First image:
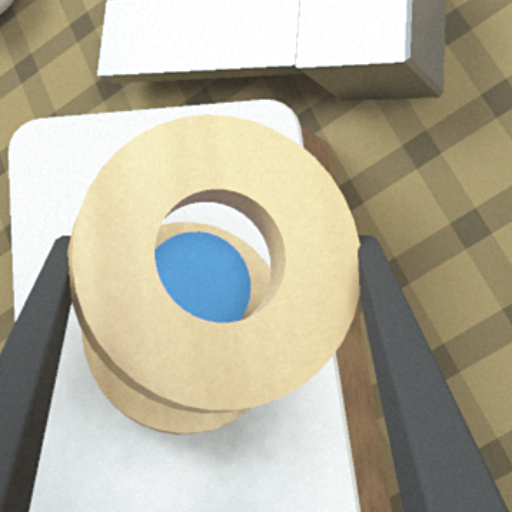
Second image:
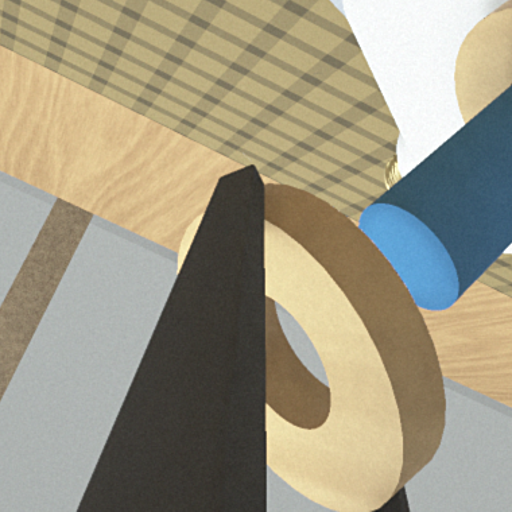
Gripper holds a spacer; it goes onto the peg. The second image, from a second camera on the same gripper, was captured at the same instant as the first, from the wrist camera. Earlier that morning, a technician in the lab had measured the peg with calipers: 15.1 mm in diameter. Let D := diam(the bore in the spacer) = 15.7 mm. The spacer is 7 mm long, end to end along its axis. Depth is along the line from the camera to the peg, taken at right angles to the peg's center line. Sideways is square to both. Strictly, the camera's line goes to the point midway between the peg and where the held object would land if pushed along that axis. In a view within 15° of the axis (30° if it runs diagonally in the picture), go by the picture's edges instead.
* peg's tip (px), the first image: (196, 285)
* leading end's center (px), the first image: (208, 264)
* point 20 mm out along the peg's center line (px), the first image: (204, 254)
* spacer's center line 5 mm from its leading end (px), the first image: (217, 257)
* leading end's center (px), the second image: (322, 328)
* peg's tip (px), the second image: (406, 257)
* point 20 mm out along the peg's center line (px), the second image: (291, 365)
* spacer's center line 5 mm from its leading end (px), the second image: (289, 352)
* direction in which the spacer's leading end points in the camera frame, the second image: [0.71, -0.29, 0.64]
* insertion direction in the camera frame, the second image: [0.68, -0.43, 0.60]
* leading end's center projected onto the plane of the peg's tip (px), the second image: (405, 251)
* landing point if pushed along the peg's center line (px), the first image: (202, 286)
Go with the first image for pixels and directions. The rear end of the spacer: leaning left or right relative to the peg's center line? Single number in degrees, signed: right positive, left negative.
8
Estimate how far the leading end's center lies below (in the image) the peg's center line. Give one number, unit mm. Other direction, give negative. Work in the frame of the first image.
0.2
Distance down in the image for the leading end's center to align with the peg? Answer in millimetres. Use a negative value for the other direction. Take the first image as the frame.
-0.2
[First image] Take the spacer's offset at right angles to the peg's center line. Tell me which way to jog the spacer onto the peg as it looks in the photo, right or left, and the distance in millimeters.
Left, 0.8 millimeters
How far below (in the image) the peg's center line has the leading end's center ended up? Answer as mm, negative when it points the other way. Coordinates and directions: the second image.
-0.6
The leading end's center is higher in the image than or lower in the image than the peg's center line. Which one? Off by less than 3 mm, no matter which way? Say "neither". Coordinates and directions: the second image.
neither
